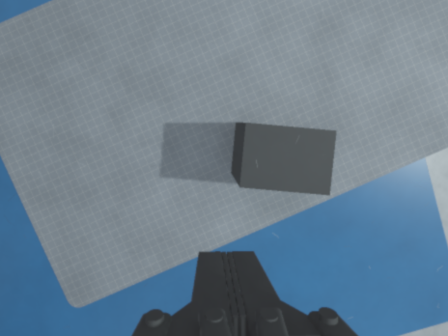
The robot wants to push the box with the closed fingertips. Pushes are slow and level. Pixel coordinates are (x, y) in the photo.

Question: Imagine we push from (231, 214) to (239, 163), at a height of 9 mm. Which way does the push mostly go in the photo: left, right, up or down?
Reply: up

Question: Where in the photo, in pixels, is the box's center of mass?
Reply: (276, 154)

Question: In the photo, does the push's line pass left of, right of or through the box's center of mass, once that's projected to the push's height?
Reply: Left of it

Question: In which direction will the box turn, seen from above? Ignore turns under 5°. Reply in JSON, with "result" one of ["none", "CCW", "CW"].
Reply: {"result": "CW"}
